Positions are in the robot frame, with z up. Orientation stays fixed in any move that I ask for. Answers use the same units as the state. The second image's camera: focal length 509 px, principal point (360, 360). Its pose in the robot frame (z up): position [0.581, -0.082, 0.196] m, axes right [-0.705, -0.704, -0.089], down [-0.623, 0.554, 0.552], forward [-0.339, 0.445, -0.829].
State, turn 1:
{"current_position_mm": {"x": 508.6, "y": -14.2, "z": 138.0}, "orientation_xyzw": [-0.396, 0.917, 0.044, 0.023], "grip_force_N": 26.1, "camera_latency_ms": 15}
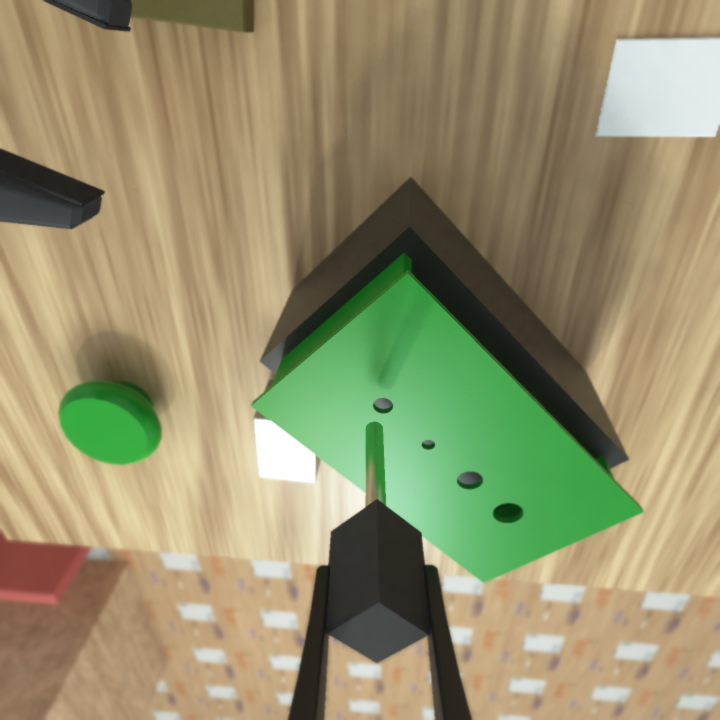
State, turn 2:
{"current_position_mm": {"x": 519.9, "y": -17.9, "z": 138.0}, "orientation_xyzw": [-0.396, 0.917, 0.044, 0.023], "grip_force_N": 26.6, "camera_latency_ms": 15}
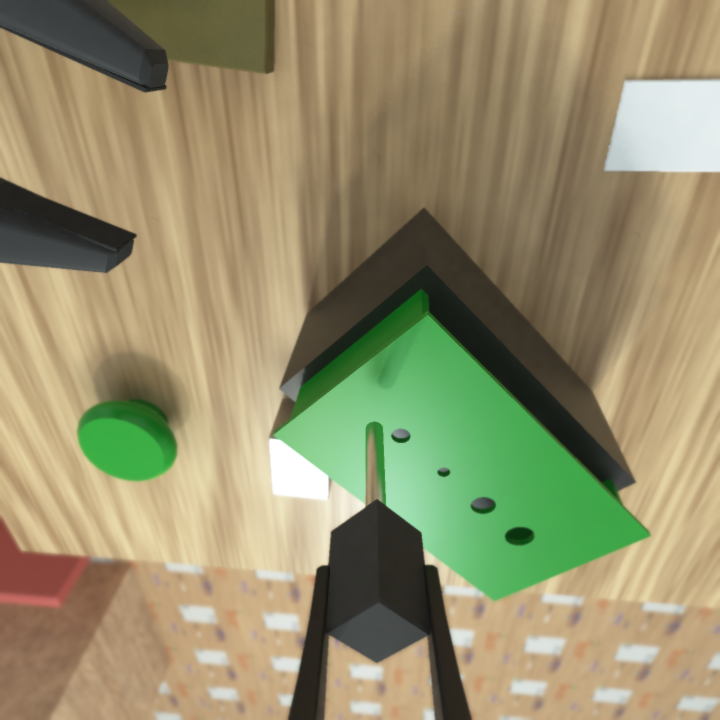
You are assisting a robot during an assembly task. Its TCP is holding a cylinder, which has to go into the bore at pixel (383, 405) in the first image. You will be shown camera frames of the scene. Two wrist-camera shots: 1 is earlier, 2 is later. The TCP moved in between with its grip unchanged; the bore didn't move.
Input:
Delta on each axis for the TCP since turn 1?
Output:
{"x": 11.3, "y": -3.7, "z": 0.0}
